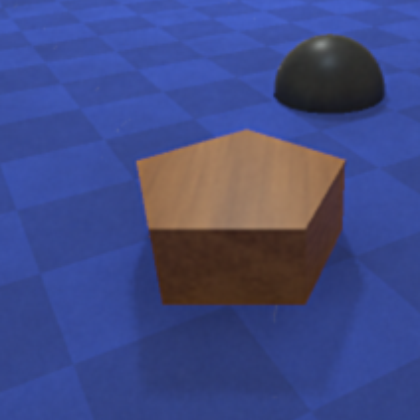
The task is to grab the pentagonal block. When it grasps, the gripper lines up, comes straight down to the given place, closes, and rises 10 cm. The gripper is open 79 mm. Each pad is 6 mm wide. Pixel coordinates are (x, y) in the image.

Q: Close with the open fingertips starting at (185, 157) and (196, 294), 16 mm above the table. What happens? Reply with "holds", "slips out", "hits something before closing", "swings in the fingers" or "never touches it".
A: holds
